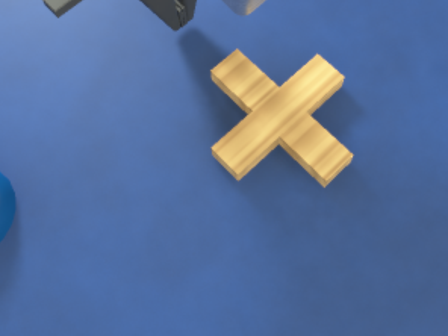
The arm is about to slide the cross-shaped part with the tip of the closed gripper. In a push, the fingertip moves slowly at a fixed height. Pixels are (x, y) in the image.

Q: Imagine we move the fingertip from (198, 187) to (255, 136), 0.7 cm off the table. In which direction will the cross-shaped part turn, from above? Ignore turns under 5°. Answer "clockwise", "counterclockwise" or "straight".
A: straight
